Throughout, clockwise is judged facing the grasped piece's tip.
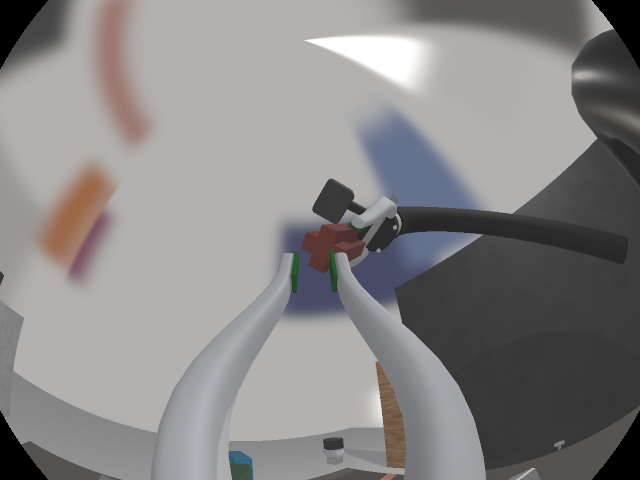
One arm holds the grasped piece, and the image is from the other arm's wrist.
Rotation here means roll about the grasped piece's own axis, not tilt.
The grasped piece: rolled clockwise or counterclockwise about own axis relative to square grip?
Counterclockwise
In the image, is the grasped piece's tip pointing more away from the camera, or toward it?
Toward
